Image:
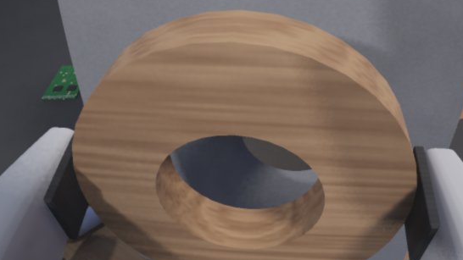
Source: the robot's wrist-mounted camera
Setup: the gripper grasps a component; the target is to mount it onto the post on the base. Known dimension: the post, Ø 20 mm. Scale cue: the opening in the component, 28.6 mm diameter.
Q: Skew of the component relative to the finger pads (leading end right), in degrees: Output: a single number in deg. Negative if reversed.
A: 0

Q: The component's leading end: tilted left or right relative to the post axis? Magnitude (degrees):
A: 0°

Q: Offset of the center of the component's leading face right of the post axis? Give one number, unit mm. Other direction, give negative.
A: -9

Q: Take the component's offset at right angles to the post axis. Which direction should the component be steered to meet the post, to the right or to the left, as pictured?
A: It should be steered to the right.

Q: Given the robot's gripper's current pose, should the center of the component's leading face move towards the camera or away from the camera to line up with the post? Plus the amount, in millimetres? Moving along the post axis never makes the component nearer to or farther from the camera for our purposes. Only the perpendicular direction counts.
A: towards, 4 mm
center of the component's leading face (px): (245, 159)
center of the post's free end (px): (294, 132)
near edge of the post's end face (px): (301, 88)
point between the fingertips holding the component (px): (244, 158)
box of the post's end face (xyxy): [241, 87, 349, 170]
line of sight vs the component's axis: 44°
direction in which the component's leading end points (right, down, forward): [0.00, -0.65, 0.76]
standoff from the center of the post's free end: 4 mm
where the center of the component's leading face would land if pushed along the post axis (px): (247, 144)
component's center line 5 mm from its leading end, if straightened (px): (242, 178)
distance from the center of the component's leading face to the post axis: 10 mm
